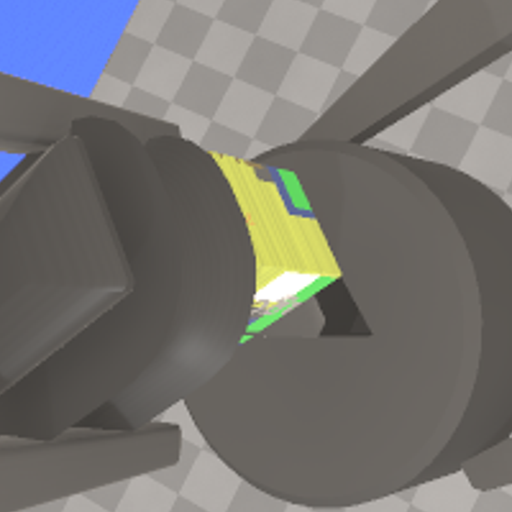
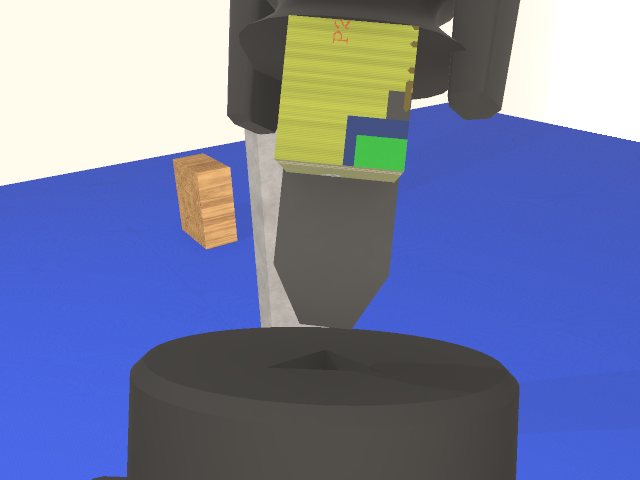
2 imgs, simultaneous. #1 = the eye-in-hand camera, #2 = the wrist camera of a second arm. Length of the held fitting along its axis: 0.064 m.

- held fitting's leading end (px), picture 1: (305, 306)
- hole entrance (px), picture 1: (324, 305)
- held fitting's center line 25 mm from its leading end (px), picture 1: (205, 298)
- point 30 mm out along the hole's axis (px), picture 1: (215, 307)
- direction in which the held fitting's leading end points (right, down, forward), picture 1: [0.64, 0.06, 0.76]
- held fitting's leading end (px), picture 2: (326, 324)
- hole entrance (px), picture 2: (325, 362)
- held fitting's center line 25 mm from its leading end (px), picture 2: (341, 169)
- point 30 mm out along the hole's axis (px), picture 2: (331, 175)
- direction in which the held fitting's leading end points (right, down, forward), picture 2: [-0.10, 0.99, 0.01]
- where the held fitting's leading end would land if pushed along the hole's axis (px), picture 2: (324, 362)
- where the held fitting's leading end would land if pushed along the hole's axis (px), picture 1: (325, 305)

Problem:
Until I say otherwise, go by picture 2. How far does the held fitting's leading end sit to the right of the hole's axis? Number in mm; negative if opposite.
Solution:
0

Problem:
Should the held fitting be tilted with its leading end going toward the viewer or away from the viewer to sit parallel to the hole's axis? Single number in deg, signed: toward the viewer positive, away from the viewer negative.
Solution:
-0.3

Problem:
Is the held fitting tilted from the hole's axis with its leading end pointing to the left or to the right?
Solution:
left

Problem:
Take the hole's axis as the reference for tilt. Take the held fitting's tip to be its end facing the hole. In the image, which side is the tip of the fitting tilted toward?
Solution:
Left
